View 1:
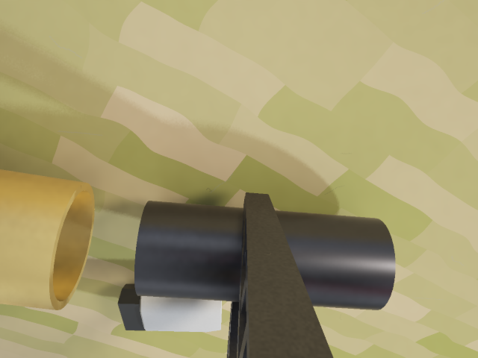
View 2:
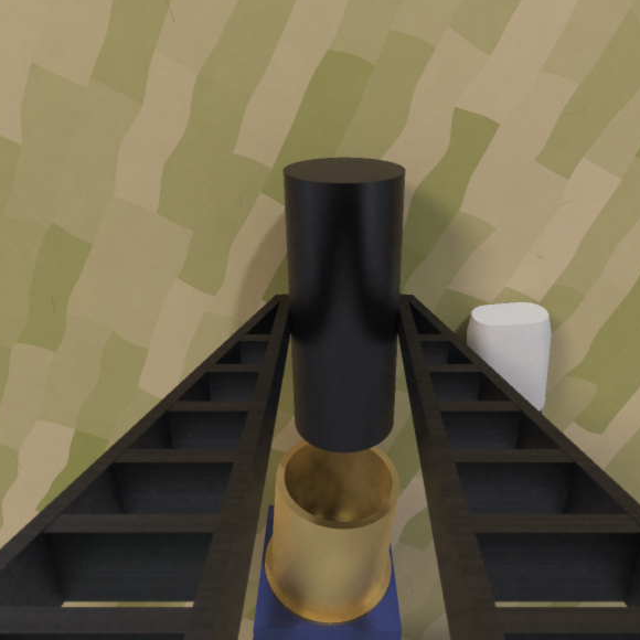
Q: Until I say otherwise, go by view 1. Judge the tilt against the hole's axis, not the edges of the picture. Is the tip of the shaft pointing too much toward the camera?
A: No
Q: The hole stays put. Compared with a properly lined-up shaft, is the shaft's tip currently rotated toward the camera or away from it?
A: The tip is rotated 4° away from the camera.
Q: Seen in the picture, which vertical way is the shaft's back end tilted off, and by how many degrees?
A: Up, 4°
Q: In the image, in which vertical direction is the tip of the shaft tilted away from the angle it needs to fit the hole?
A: Down
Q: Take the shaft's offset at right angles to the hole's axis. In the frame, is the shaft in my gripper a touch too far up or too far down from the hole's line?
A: up
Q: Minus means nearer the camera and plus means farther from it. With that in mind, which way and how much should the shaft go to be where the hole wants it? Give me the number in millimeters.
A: -1.4 mm
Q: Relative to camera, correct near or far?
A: Near
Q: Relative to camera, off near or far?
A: Far
